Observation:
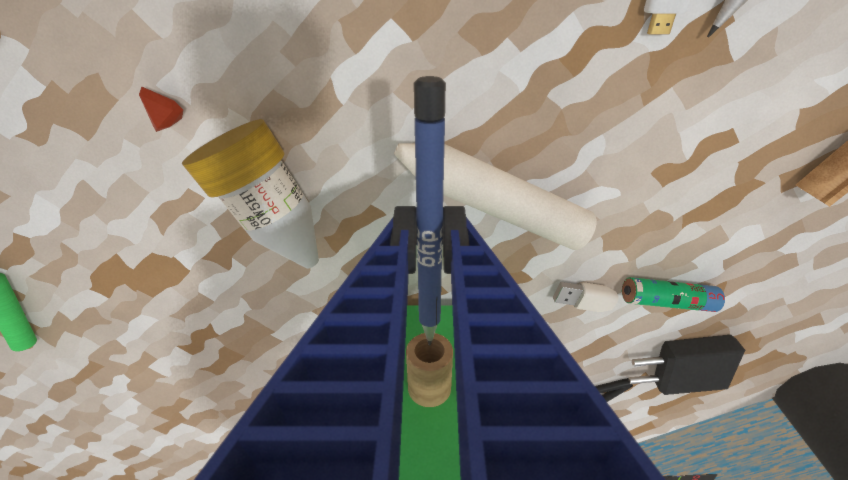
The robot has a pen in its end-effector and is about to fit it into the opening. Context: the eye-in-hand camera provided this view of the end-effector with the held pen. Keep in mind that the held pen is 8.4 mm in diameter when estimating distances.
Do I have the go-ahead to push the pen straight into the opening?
Yes. It's lined up and straight, so guide it straight in.
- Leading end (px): x=429, y=344
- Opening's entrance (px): x=429, y=350
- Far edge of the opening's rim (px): x=429, y=338
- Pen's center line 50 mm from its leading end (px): x=429, y=247
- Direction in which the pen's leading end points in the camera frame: [0.00, 0.82, 0.57]
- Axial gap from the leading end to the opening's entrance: 2.5 mm
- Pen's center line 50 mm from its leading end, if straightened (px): x=429, y=247
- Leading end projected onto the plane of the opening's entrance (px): x=429, y=348
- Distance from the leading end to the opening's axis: 0.7 mm
